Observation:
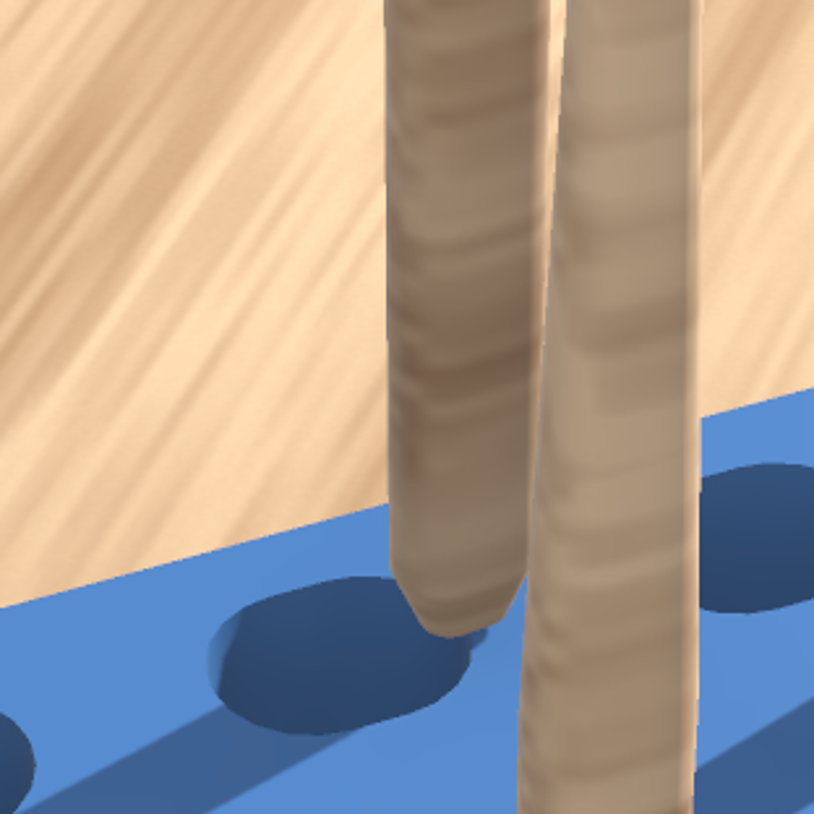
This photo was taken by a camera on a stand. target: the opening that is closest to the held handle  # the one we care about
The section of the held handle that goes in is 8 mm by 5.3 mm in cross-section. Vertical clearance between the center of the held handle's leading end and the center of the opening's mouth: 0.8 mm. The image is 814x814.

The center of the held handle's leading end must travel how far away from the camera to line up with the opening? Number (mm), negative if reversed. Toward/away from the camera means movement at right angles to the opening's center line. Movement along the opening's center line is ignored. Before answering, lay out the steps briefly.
Bottom at (463, 612), opening at (338, 654)
Gap along the axis ≈ 0.8 mm
Pushed straight in, it lands at (463, 624)
Its miss has a component of 29.1 px farther from the camera
Scale that way ≈ 12.74 px/mm
Offset = 29.1 / 12.74 = 2.3 mm
=> -2.3
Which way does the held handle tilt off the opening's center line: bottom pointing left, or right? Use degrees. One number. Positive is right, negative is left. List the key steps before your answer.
Bottom at (463, 612)
30 mm back along its center line: (466, 138)
If it were straight, that would be at (466, 138)
The difference has a component of 0.0 px left
At about 21.06 px/mm, that's 0.0 / 21.06 = 0.0 mm
Its upper end leans asin(0.0 / 30) = 0° that way
=> 0
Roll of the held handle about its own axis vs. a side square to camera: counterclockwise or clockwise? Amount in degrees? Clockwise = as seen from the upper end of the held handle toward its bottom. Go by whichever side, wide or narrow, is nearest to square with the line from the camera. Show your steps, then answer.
Across its bottom, its midline runs from (422, 626) to (504, 598)
Square to the camera, that would run from (416, 612) to (509, 612)
So it's rolled about 28° counterclockwise
=> 28 degrees counterclockwise
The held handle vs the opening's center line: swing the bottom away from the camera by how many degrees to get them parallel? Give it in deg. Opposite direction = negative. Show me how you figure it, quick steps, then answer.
If it were straight, the held handle would be seen about 49° from end-on
It's seen about 49° from end-on
Its upper end leans 49 - 49 = 0°
=> 0
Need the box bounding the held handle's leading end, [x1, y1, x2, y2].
[418, 587, 507, 637]
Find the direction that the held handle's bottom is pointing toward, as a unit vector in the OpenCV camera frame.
[0.04, 0.74, 0.67]
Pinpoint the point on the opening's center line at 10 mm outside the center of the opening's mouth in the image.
(336, 506)
